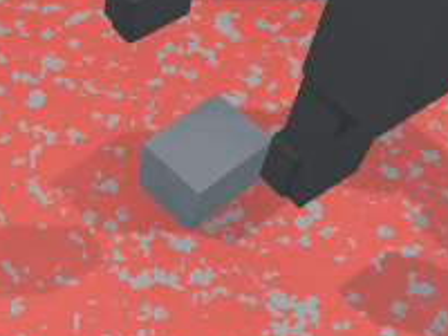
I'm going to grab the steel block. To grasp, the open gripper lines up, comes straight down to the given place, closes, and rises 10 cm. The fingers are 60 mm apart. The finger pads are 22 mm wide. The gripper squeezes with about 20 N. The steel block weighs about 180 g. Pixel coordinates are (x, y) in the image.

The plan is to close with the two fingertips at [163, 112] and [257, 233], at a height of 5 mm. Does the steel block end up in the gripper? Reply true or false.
true
